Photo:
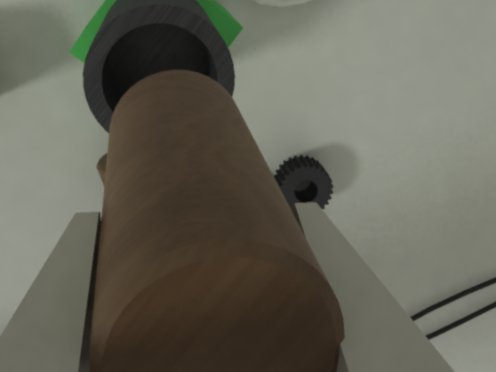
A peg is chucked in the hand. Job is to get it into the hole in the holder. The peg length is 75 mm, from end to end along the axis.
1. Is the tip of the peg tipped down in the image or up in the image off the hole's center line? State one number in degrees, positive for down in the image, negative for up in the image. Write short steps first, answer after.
Tip at x=176, y=131
50 mm back along its center line: x=199, y=245
If it were straight, that would be at x=190, y=234
The difference has a component of 11.9 px down in the image
At about 6.1 px/mm, that's 11.9 / 6.1 = 2.0 mm
Its tail end leans asin(2.0 / 50) = 2° that way, so its tip points up in the image
=> -2
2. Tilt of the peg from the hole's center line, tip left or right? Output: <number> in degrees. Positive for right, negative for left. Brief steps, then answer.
Tip at x=176, y=131
50 mm back along its center line: x=199, y=245
If it were straight, that would be at x=190, y=234
The difference has a component of 9.1 px right
At about 6.74 px/mm, that's 9.1 / 6.74 = 1.4 mm
Its tail end leans asin(1.4 / 50) = 2° that way, so its tip points left
=> -2
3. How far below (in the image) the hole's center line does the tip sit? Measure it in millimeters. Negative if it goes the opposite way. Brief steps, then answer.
Tip at x=176, y=131, hole at x=160, y=80
Gap along the axis ≈ 34.2 mm
Pushed straight in, it lands at x=171, y=93
Its miss has a component of 13.7 px down in the image
Scale that way ≈ 3.56 px/mm
Offset = 13.7 / 3.56 = 3.8 mm
=> 3.8
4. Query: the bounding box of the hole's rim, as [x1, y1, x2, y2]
[101, 23, 217, 135]
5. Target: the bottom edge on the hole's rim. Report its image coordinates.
x=162, y=135
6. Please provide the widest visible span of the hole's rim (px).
116 px
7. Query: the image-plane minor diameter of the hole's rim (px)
111 px
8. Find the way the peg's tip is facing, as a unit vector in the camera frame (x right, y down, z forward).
[-0.17, -0.31, 0.94]
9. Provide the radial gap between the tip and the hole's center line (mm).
4.9 mm
